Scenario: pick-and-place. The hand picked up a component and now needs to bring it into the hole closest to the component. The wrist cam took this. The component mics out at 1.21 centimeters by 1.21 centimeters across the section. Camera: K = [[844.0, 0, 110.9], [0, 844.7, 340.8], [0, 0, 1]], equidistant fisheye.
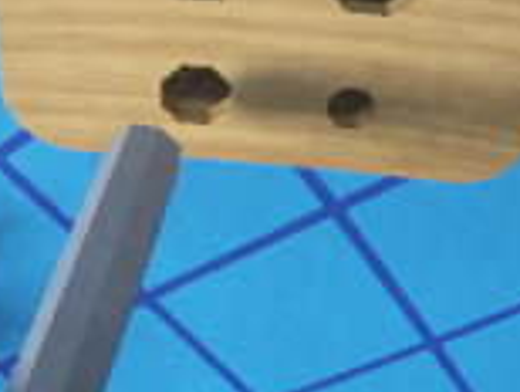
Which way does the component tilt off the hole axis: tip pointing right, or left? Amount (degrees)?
9° right

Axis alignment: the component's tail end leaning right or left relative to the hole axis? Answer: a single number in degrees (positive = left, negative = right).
9

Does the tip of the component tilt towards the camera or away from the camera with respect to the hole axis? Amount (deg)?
8° towards

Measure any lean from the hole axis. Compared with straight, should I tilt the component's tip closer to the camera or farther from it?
Farther from the camera.

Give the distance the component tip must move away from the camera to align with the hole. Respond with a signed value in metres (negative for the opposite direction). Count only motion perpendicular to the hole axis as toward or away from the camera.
-0.0009
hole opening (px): [195, 95]
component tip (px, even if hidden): [148, 148]
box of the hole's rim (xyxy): [160, 64, 231, 124]
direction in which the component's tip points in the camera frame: [0.28, -0.81, 0.51]
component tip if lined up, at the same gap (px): [190, 149]
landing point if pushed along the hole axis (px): [156, 94]
